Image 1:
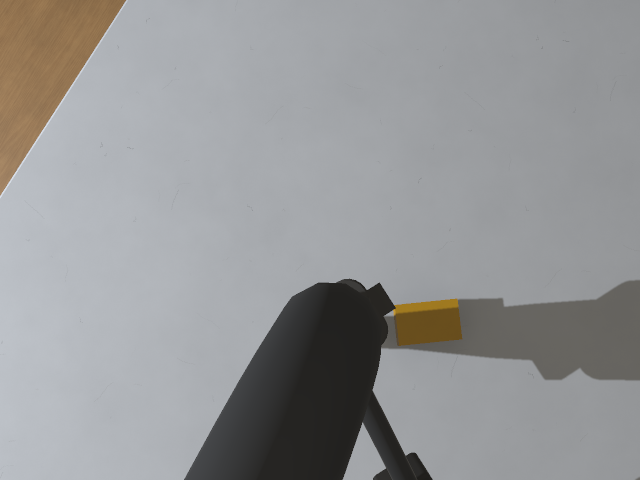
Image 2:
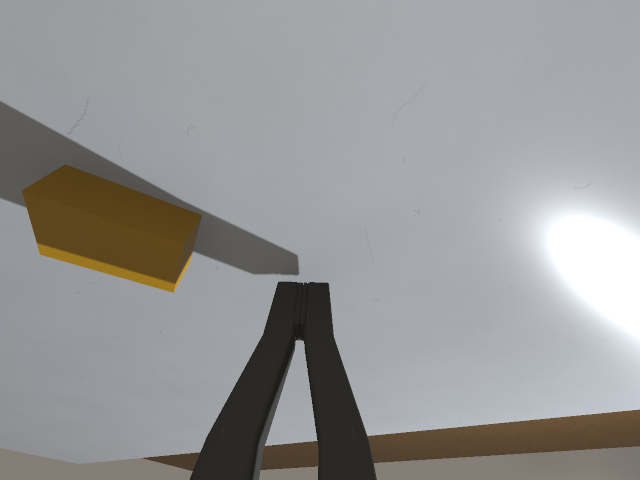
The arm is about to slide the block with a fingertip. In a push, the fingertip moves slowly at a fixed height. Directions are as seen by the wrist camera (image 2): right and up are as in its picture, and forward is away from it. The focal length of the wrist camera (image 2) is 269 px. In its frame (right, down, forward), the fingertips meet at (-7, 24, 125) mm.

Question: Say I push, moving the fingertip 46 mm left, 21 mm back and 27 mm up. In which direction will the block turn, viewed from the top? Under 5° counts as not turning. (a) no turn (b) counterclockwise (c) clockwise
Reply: b
